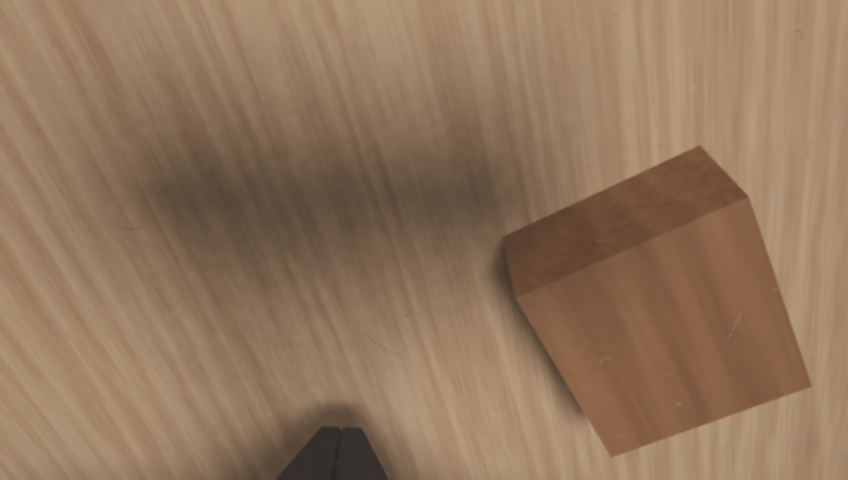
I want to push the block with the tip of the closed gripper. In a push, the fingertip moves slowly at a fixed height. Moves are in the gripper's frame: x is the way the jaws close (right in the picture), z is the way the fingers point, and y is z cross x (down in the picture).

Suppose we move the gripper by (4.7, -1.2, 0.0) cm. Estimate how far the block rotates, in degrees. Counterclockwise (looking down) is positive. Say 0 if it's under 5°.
23

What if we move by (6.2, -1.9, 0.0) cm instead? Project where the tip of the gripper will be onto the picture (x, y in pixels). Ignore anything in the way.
(713, 378)
